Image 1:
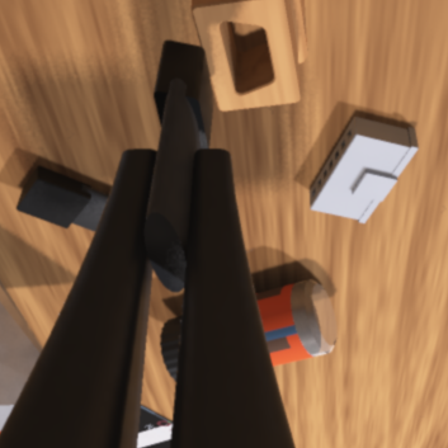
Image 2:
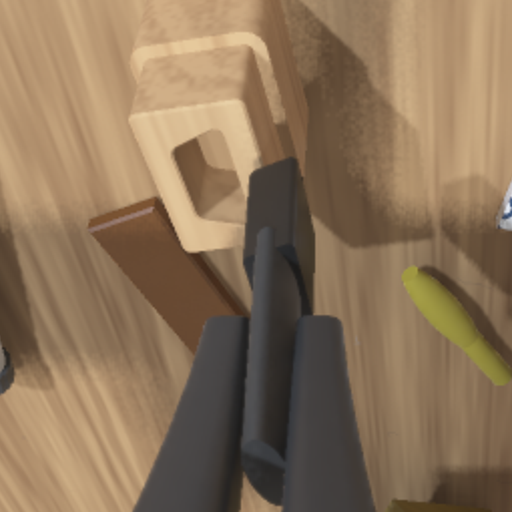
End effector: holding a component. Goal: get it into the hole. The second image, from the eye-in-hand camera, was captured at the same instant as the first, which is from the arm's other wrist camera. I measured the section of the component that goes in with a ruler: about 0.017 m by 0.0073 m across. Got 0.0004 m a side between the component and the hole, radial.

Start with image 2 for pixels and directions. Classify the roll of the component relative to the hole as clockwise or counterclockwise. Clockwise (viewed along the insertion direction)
clockwise

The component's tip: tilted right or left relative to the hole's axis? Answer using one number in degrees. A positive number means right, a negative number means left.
-2

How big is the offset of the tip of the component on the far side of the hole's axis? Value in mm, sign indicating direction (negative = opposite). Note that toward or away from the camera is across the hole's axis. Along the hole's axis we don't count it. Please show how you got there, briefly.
Image 2: tip at (282, 199), hole at (211, 183)
Image 1: tip at (190, 75), hole at (248, 58)
Let g be the gap along the axis, d the offset away from image 2's camera, and s the offset to the right in image 2
s ≈ 10.4 mm
In image 2 it looks 0.2 mm out along the axis: 0.65 g + 0.76 d - 0.04 s = 0.2
In image 1 it looks 3.4 mm out along the axis: 0.65 g - 0.75 d - 0.14 s = 3.4
Solving: g = 4.2 mm, d = -2.8 mm
So: -2.8

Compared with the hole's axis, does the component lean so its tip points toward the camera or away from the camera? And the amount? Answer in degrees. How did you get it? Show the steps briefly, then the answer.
If it were straight, the component would be seen about 40° from end-on
It's seen about 47° from end-on
Its rear end leans 47 - 40 = 7° away from the camera, so its tip points toward the camera
So: toward, 7°
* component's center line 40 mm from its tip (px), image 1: (169, 232)
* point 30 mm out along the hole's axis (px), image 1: (247, 178)
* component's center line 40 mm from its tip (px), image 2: (269, 442)
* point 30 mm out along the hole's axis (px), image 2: (186, 335)
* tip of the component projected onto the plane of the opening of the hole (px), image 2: (284, 180)
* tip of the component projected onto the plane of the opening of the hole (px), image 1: (191, 60)
